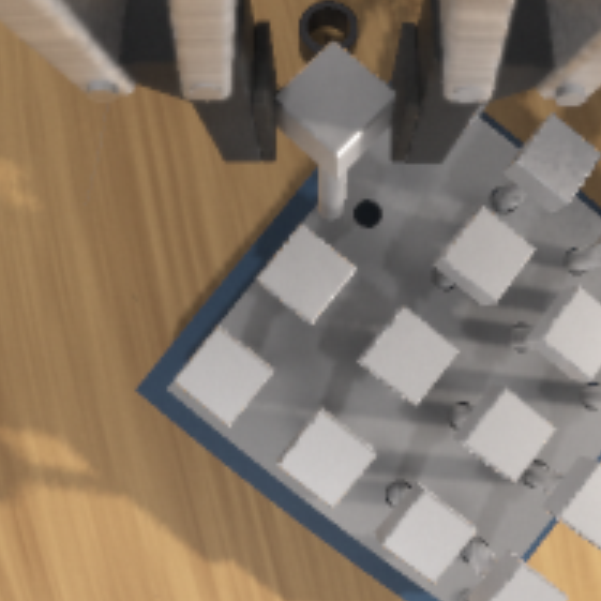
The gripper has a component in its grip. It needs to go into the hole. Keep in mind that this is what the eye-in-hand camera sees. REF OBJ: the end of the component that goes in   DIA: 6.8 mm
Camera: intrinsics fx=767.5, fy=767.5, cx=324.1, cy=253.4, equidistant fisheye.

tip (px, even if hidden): (330, 208)
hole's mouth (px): (368, 213)
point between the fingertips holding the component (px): (333, 124)
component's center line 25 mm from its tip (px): (332, 177)
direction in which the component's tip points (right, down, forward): [0.00, 0.22, 0.97]
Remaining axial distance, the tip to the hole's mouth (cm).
Hard to tell when looking along the axis: about 0.90 to 3.30 cm. A side view would settle it.
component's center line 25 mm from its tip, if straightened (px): (335, 188)
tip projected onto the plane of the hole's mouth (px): (327, 224)
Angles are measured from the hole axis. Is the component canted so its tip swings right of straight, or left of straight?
Right
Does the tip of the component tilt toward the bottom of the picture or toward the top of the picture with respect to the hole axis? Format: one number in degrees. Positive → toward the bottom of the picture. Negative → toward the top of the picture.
+5.8
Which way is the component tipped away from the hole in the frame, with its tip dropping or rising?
dropping
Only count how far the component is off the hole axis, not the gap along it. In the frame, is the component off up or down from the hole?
down
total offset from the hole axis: 1.26 cm
